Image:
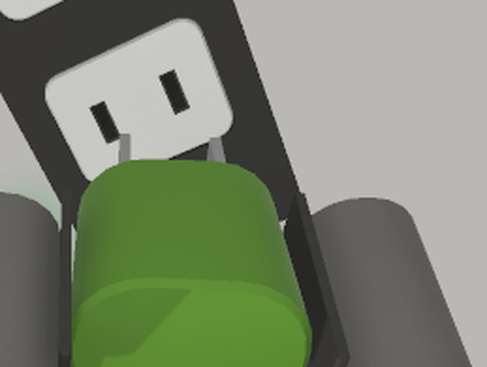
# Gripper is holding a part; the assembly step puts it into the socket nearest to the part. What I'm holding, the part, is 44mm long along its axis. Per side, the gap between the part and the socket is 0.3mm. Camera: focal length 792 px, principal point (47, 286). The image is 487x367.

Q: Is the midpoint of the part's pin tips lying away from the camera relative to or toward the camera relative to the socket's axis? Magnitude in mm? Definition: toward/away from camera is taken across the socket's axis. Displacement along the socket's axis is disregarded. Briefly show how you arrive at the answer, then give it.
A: Leading end at (167, 154), socket at (139, 107)
Gap along the axis ≈ 23.4 mm
Pushed straight in, it lands at (153, 93)
Its miss has a component of 10.4 px toward the camera
Scale that way ≈ 5.54 px/mm
Offset = 10.4 / 5.54 = 1.9 mm
Answer: 1.9 mm toward

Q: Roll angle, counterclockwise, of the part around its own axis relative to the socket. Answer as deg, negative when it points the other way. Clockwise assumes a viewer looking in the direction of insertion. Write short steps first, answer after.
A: Across its leading end, its midline runs from (118, 152) to (217, 156)
Matched to the socket, that would run from (122, 172) to (214, 135)
So it's rolled about 26° clockwise
Answer: -26

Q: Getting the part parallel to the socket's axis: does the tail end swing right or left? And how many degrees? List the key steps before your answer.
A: Leading end at (167, 154)
30 mm back along its center line: (179, 274)
If it were straight, that would be at (194, 269)
The difference has a component of 16.1 px left
At about 8.89 px/mm, that's 16.1 / 8.89 = 1.8 mm
Its tail end leans asin(1.8 / 30) = 3° that way, so its leading end points right
Answer: 3° right

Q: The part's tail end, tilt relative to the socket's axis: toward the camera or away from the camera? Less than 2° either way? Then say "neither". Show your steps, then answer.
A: If it were straight, the part would be seen about 27° from end-on
It's seen about 27° from end-on
Its tail end leans 27 - 27 = 0°
Answer: neither

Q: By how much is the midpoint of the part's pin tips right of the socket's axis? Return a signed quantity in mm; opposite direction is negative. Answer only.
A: 2.8

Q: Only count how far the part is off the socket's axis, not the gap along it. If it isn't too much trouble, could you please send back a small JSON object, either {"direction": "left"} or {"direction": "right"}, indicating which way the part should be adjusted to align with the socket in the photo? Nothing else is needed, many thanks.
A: {"direction": "left"}

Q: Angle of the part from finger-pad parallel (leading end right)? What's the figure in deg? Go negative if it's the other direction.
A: 3

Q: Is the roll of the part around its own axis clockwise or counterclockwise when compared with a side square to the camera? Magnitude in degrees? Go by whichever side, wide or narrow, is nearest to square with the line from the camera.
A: 10° clockwise

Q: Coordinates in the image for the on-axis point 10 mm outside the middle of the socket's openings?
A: (144, 132)

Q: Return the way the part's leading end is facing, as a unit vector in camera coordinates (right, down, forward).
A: [0.08, -0.59, 0.80]
